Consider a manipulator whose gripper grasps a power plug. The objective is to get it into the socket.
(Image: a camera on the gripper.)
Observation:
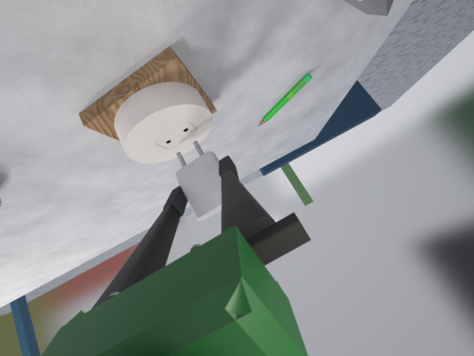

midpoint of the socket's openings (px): [177, 136]
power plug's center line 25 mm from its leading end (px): [198, 170]
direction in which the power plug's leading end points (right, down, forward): [-0.48, -0.84, 0.25]
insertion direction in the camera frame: [-0.48, -0.84, 0.25]
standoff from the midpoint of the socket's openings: 8.8 mm
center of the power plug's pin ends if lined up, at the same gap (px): [181, 144]
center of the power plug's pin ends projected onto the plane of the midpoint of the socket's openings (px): [182, 139]

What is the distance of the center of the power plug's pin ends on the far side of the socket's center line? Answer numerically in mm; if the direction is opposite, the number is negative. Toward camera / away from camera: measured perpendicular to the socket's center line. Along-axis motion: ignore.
+10.1

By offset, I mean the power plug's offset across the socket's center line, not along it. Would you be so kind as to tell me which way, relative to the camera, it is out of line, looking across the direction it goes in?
Away from the camera

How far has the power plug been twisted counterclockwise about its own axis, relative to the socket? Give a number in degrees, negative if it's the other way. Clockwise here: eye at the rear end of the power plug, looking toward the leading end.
-1

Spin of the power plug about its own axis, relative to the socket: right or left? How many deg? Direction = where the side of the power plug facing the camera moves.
right, 1°
